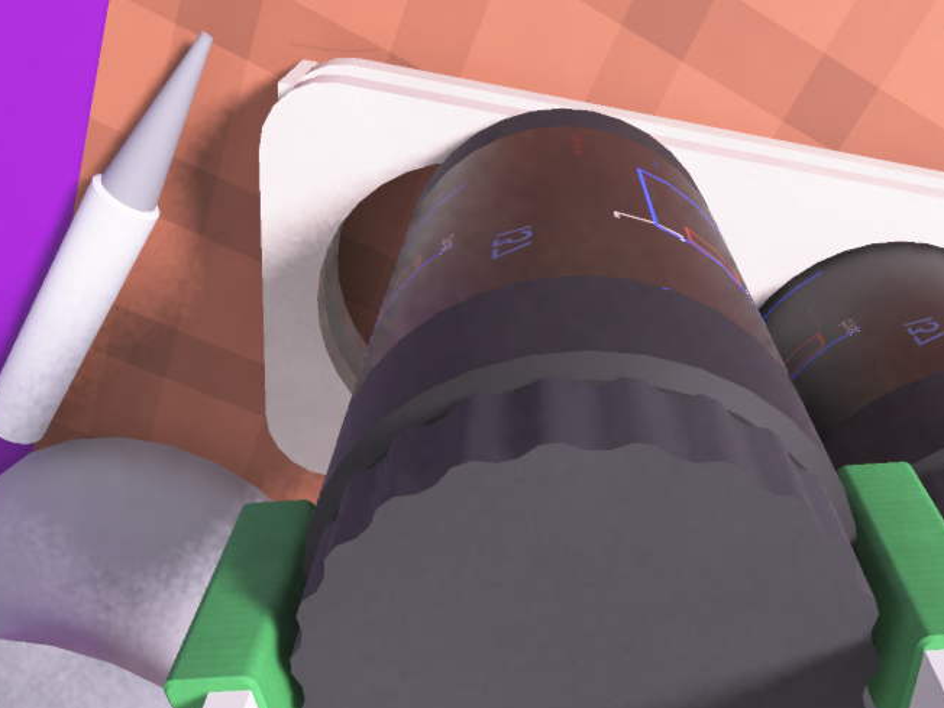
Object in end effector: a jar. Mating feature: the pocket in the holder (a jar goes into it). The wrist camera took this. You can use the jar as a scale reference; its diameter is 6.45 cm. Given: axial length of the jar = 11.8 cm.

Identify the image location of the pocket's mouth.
(473, 323)

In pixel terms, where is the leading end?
(561, 274)

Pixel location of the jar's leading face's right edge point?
(703, 283)

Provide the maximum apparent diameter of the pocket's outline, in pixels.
311

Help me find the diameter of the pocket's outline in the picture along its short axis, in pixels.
288

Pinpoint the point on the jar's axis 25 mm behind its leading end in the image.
(564, 324)

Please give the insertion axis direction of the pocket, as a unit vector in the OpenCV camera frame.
[-0.02, -0.62, 0.78]

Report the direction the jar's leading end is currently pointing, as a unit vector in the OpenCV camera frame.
[-0.02, -0.62, 0.78]

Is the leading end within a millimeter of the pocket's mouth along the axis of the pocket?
Yes

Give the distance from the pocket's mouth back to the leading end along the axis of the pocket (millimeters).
0.1

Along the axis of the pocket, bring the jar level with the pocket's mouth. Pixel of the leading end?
(561, 274)

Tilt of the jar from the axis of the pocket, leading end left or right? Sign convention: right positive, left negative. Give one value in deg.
0

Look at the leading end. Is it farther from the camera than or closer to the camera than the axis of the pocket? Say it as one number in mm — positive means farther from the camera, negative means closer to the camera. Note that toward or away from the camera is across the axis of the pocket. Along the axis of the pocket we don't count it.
-11.9

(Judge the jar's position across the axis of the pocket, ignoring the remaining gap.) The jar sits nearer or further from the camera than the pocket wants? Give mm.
Nearer, 11.9 mm.

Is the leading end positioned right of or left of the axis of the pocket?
Right
